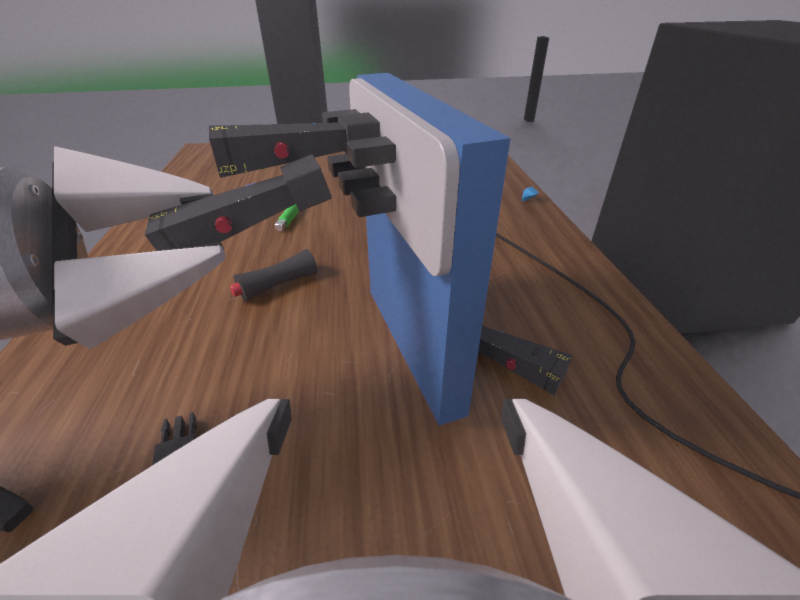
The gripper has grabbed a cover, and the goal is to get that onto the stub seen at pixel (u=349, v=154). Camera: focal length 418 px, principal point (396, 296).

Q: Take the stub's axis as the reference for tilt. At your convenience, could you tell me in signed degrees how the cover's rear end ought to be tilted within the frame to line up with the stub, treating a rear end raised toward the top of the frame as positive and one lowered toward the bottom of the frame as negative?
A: +13°
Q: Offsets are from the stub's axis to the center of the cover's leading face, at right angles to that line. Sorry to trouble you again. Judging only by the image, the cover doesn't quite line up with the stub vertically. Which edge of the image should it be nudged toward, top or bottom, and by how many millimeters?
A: Top, 8.2 mm
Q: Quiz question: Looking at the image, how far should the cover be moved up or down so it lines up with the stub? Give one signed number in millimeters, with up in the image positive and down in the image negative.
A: +8.2 mm
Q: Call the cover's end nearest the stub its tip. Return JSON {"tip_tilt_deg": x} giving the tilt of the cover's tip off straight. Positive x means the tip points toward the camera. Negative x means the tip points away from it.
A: {"tip_tilt_deg": 4}
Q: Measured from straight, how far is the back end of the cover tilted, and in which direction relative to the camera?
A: 4°, away from the camera
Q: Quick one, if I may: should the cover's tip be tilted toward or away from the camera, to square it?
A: Away
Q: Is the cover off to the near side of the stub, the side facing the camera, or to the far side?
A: far
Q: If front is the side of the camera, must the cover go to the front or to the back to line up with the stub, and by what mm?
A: To the front, 7.8 mm.
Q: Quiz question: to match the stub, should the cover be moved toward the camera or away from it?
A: Toward it
